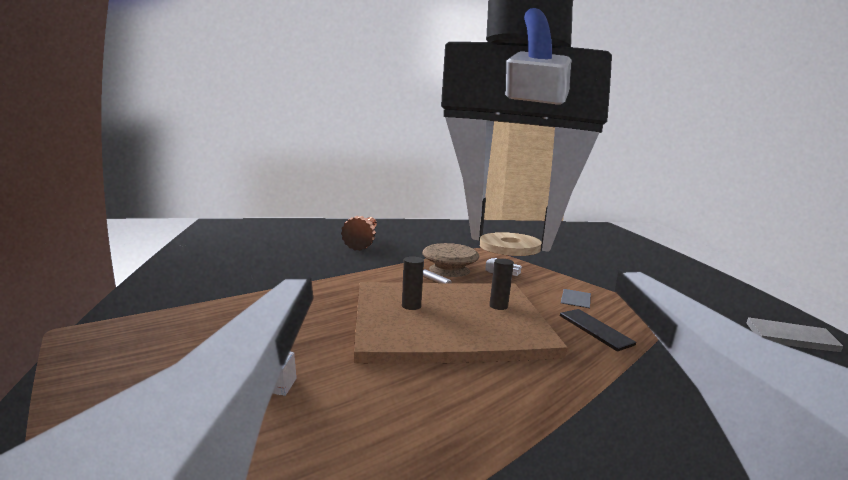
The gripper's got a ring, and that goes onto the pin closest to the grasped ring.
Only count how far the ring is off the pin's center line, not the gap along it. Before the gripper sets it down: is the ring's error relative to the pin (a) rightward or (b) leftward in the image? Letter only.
a
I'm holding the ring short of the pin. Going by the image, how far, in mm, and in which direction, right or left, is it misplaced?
3.4 mm, right
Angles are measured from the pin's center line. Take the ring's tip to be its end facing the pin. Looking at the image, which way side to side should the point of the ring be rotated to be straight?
Left
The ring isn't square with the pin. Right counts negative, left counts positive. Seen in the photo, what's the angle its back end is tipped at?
2°
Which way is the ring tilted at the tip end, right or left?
Right
